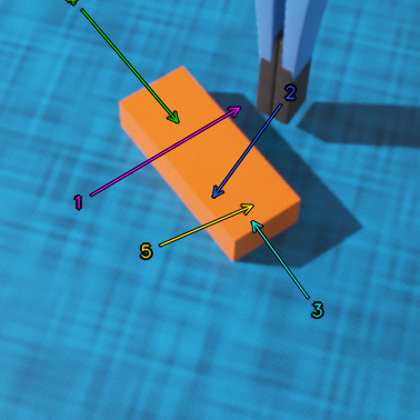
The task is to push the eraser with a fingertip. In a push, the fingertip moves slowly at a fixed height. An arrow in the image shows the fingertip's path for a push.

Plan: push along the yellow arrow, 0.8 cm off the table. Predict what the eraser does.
It slides, and turns counterclockwise by about 30° (seen from above).
